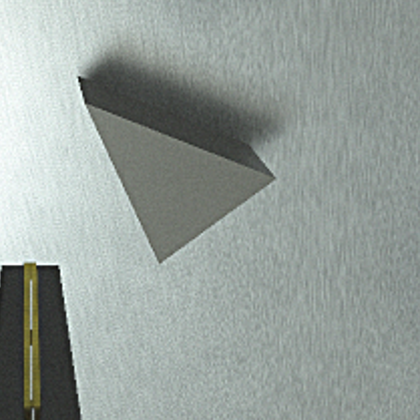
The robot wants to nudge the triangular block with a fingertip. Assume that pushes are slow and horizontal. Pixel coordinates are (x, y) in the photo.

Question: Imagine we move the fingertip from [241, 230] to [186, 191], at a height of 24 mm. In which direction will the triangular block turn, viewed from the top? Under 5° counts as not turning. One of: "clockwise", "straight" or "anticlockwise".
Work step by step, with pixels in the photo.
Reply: In the photo, it goes mostly left.
The center of mass is at [165, 167]. Projected to the push's height, it's at [169, 175].
The push's line passes through the center of mass.
Pushing left, through the center of mass, slides it with almost no turn.
Answer: straight
